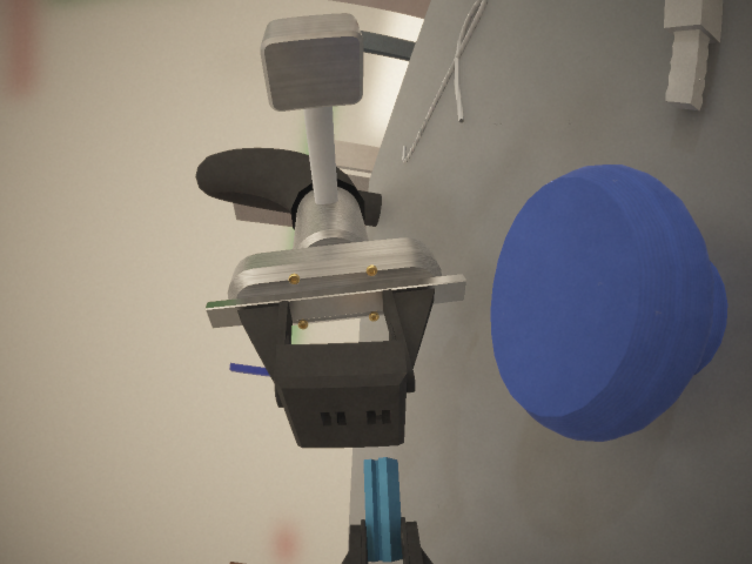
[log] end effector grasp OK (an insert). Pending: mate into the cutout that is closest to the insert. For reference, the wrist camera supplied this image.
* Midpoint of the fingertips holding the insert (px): [383, 525]
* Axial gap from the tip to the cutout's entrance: 15.3 mm

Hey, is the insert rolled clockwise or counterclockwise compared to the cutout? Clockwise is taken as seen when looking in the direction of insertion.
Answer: Counterclockwise

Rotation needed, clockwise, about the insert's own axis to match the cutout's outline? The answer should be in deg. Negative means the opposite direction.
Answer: +29

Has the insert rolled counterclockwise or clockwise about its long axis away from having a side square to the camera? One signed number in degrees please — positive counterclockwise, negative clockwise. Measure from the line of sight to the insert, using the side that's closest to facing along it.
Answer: +29
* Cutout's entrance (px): [379, 417]
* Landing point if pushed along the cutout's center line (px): [378, 417]
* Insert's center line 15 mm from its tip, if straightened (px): [383, 507]

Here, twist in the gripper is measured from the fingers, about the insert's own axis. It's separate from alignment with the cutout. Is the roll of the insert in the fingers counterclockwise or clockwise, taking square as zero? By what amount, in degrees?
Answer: 29 deg counterclockwise
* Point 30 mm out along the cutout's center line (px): [383, 506]
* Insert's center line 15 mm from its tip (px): [383, 510]
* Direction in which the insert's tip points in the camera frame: [-0.04, -0.79, 0.61]
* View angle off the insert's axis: 81 deg

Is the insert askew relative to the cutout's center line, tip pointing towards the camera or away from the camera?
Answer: Towards
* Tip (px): [380, 460]
